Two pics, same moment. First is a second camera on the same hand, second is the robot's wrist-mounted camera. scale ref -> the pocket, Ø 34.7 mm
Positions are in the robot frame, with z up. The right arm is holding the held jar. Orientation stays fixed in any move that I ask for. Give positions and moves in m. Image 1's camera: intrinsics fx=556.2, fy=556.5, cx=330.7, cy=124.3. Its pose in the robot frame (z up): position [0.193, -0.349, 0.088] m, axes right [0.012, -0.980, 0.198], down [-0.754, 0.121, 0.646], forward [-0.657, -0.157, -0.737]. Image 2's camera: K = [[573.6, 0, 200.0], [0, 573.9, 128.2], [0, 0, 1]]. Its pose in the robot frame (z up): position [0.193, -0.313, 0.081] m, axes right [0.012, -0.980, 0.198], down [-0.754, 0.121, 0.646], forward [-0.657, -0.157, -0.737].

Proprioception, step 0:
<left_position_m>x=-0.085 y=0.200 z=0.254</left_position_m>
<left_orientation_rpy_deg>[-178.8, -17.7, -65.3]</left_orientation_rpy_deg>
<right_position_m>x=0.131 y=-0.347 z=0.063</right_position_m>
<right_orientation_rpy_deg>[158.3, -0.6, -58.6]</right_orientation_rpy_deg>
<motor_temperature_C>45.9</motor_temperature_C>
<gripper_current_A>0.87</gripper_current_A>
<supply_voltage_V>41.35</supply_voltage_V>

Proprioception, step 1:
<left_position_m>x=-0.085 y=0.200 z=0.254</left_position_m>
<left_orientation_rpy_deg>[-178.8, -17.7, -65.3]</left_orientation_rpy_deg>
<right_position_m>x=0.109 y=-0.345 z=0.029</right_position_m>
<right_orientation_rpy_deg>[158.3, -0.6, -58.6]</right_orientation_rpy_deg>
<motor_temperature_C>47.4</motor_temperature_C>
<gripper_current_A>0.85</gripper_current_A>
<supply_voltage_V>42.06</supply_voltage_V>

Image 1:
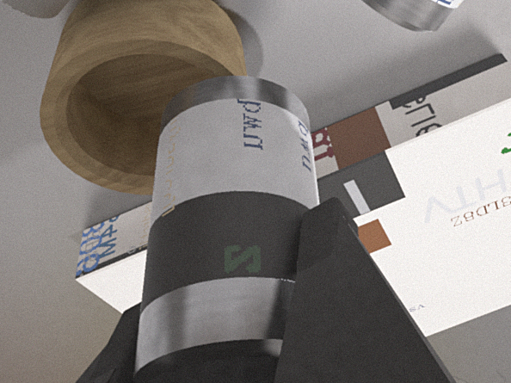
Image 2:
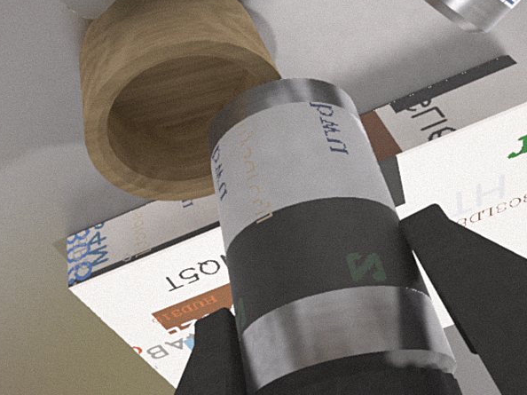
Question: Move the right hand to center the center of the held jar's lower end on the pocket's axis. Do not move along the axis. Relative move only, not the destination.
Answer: x=-0.002 y=0.018 z=0.000
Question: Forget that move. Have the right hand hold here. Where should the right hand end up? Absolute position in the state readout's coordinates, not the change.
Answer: x=0.109 y=-0.345 z=0.029
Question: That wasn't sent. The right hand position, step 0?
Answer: x=0.131 y=-0.347 z=0.063
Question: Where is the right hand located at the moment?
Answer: x=0.109 y=-0.345 z=0.029
